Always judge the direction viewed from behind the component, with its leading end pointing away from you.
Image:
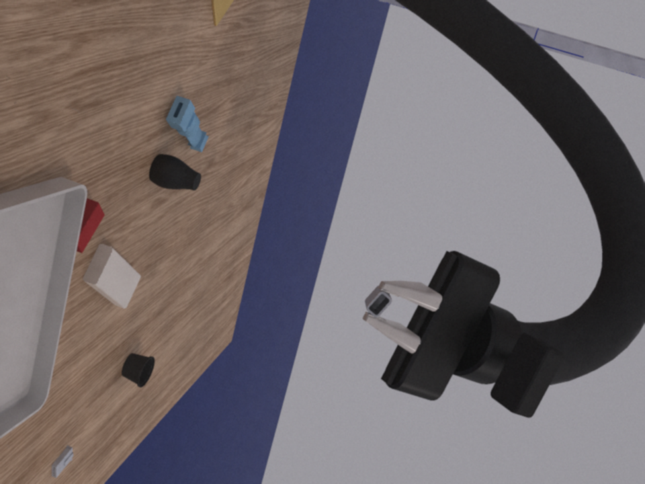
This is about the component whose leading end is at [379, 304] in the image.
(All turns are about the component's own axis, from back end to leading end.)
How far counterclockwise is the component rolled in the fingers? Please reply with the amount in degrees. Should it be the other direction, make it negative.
+15
